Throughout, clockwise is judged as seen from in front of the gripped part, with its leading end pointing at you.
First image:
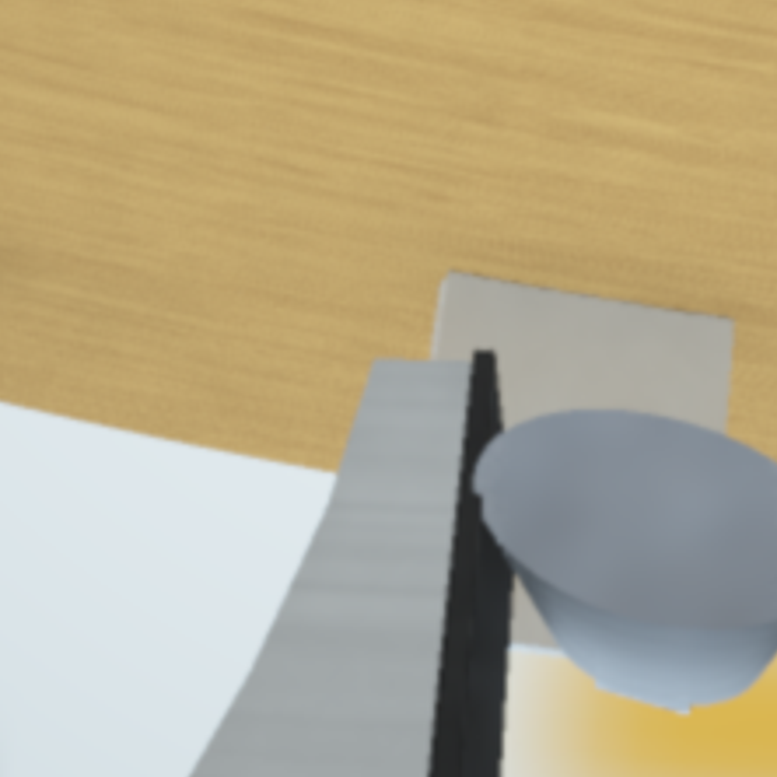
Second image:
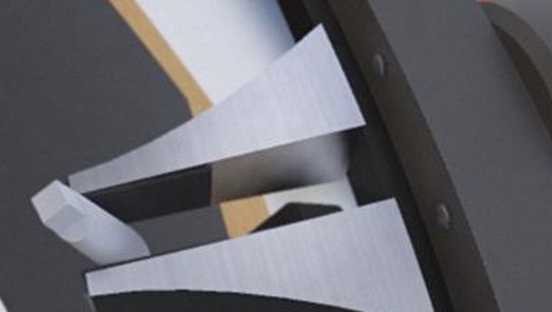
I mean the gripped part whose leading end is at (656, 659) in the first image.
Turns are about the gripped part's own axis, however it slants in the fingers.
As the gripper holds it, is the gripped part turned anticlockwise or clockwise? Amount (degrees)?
Anticlockwise, 17°
